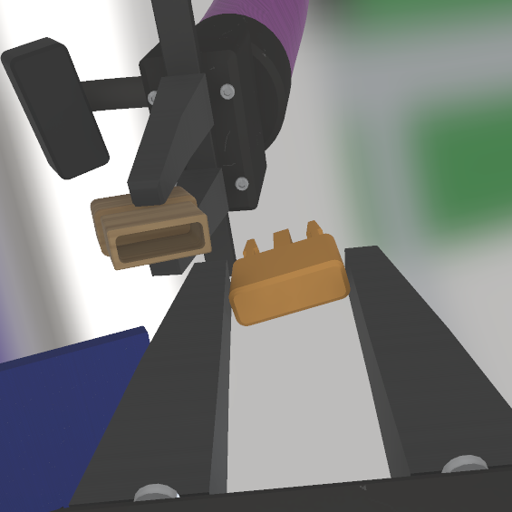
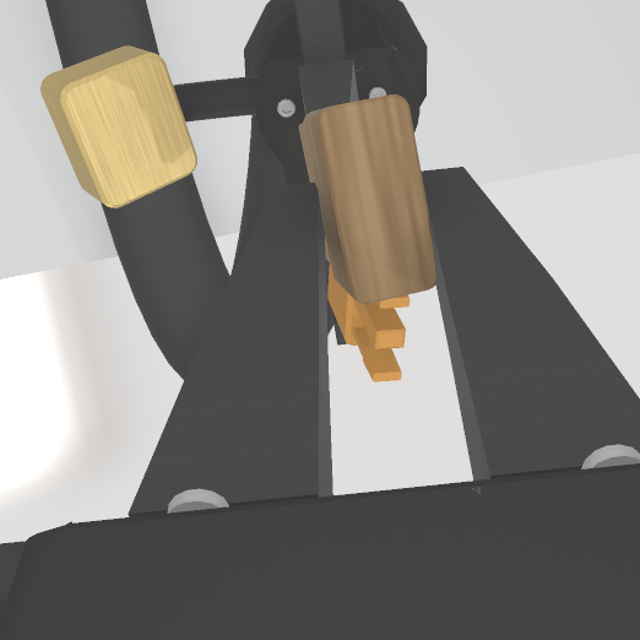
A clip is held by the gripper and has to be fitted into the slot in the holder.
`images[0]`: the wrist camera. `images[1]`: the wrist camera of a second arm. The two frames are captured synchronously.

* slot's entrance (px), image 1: (161, 242)
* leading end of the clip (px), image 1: (283, 240)
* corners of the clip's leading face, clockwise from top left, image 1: (246, 240), (314, 219), (320, 240), (253, 260)
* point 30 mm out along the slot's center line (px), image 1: (186, 278)
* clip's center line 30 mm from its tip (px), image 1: (288, 281)
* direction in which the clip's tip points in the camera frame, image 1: [-0.03, -0.40, 0.92]
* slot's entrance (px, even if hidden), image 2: (339, 187)
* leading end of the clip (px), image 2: (391, 340)
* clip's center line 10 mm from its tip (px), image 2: (378, 314)
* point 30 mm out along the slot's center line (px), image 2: (316, 180)
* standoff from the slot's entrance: 4 mm
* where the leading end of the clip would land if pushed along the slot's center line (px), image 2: (395, 345)
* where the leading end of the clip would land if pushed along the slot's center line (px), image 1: (279, 237)
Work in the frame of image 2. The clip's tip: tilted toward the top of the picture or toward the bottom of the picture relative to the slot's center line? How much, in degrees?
down, 18°
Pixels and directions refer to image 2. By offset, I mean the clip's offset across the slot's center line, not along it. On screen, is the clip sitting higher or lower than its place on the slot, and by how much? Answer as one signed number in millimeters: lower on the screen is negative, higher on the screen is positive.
-29 mm
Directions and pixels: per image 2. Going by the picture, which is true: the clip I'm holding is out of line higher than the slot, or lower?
lower
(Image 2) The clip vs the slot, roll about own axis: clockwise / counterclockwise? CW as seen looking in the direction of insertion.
counterclockwise
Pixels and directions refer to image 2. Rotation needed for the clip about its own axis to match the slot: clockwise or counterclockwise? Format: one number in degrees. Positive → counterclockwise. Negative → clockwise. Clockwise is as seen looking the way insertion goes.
-12
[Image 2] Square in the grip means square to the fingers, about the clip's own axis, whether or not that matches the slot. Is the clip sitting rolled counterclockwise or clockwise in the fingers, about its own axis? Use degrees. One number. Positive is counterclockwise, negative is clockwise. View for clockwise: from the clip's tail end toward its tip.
12
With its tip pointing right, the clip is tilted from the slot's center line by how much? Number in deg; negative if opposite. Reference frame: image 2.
3
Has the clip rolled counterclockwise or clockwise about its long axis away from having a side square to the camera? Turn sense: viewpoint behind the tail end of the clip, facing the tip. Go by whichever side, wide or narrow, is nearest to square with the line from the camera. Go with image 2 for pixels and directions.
counterclockwise
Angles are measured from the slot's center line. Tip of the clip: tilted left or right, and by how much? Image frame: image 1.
Right by 18°
